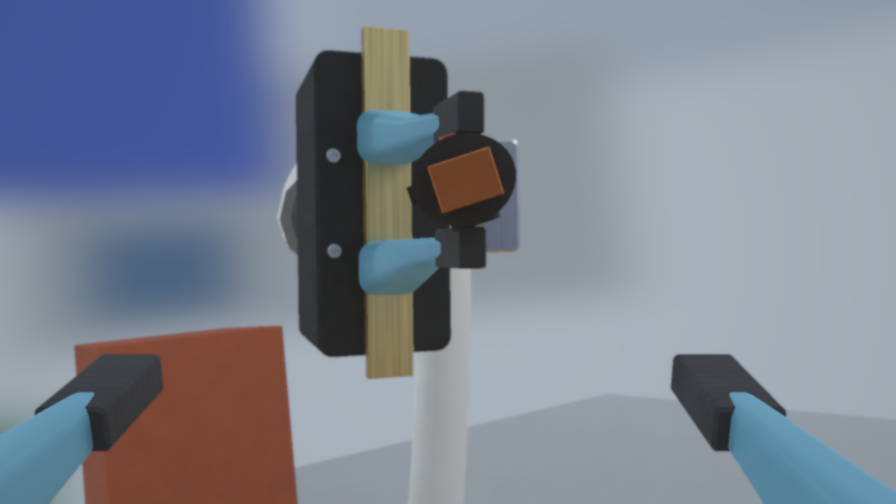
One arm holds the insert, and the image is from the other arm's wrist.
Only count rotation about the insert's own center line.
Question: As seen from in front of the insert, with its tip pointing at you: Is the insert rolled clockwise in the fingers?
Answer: No

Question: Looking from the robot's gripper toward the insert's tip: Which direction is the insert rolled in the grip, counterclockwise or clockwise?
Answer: Clockwise

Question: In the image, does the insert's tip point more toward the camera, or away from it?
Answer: Toward

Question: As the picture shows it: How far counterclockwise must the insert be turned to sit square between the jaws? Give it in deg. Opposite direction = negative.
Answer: -17
